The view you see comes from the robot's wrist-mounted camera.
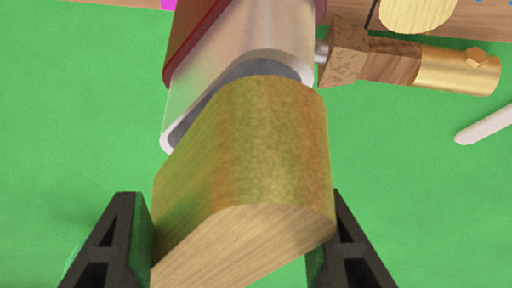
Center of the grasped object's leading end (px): x=229, y=151
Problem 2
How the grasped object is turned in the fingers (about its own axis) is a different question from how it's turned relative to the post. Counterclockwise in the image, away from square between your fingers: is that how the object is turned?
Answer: No
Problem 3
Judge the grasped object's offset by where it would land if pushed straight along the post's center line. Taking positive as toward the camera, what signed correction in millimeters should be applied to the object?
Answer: -2 mm
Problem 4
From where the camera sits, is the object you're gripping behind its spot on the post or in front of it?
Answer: In front
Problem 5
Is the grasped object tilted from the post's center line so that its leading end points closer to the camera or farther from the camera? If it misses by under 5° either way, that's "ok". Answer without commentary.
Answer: ok
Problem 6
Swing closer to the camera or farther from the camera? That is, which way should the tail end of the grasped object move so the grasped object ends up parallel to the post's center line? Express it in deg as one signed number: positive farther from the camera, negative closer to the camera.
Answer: -1
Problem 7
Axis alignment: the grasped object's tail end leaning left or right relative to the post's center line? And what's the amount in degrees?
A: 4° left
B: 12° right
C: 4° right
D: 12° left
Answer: C
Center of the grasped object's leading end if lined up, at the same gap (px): x=223, y=156
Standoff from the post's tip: 12 mm
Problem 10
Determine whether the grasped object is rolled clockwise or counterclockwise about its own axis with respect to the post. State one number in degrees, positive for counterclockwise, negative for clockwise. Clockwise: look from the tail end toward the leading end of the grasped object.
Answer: +6
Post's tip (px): x=228, y=116
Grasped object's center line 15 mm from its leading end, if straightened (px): x=222, y=209
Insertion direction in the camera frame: [0.09, -0.86, 0.50]
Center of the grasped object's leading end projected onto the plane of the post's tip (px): x=233, y=111
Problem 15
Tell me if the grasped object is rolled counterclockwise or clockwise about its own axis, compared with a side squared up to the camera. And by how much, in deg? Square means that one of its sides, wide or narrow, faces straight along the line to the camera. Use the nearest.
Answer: 25° clockwise
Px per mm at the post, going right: 4.0
